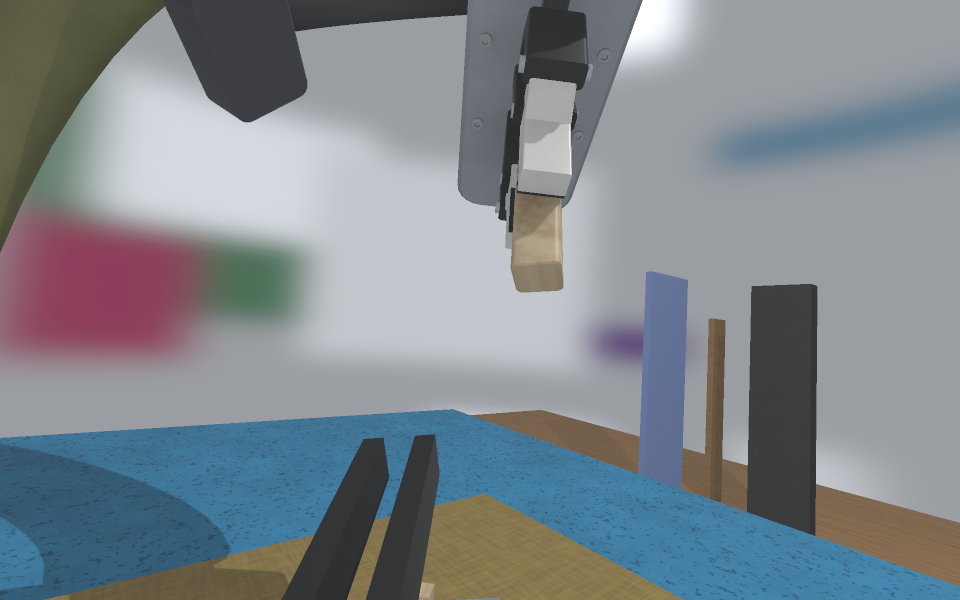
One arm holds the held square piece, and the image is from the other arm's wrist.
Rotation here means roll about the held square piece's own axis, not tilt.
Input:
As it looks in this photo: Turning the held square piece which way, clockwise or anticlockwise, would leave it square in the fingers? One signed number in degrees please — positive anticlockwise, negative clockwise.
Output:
-17.8
